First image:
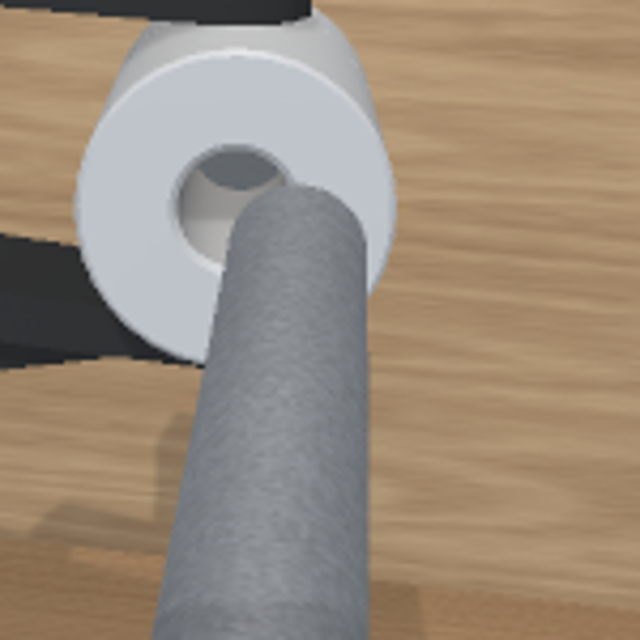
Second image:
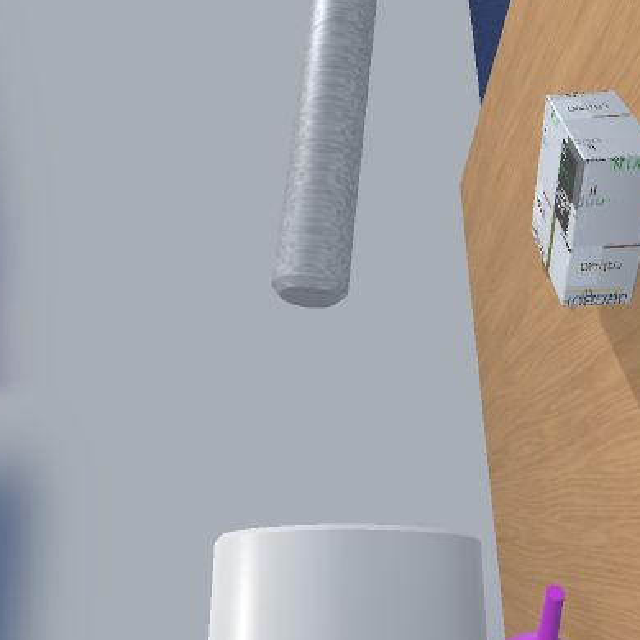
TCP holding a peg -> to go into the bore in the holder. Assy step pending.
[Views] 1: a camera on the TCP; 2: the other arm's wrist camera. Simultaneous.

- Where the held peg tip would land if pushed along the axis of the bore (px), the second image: [303, 543]
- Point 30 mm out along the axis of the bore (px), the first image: [226, 345]
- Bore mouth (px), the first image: [235, 210]
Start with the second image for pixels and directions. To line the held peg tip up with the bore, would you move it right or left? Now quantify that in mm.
4 mm right
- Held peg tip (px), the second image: [308, 297]
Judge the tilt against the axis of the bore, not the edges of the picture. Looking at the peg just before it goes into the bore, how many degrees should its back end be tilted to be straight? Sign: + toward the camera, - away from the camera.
-3°
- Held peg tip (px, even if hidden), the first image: [298, 246]
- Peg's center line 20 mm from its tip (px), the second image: [328, 129]
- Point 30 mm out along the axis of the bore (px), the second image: [347, 229]
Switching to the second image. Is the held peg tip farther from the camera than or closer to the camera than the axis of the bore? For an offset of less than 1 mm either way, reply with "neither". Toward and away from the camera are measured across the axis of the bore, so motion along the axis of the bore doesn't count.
Farther
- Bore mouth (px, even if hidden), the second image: [347, 538]
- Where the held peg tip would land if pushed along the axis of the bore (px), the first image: [293, 154]
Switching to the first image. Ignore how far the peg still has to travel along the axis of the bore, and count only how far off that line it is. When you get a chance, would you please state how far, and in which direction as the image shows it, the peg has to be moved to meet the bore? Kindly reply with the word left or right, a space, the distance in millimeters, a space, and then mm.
left 4 mm
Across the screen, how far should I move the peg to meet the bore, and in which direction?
4 mm to the left
